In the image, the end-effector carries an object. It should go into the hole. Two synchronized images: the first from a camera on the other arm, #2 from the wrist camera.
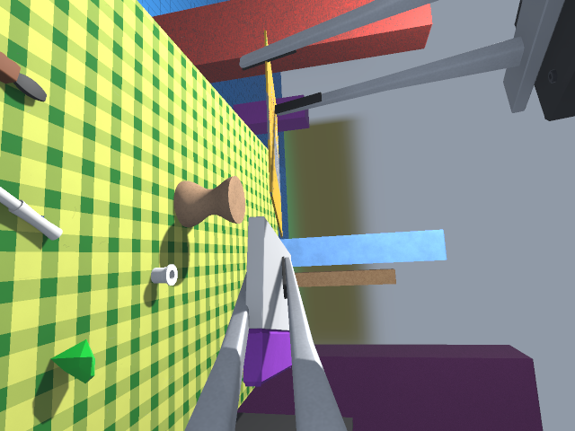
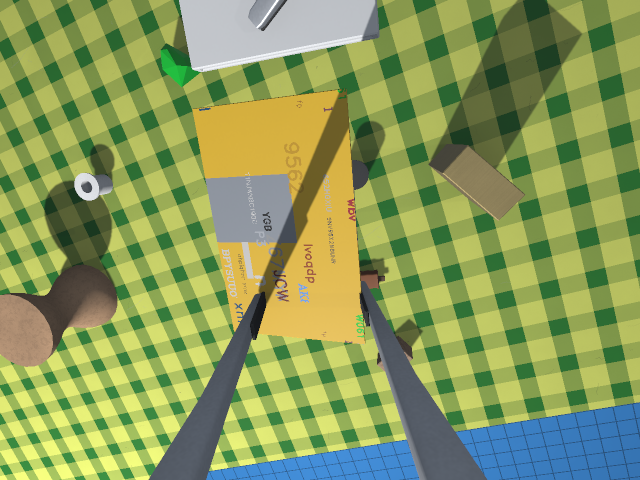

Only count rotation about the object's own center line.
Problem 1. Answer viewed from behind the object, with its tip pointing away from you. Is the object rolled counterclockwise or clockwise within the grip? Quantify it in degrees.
Counterclockwise, 20°

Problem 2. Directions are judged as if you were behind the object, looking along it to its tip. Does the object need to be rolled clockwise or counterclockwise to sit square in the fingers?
Clockwise

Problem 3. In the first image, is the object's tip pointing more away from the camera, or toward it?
Toward

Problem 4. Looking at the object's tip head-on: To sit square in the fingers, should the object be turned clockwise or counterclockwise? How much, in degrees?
Counterclockwise, 20°
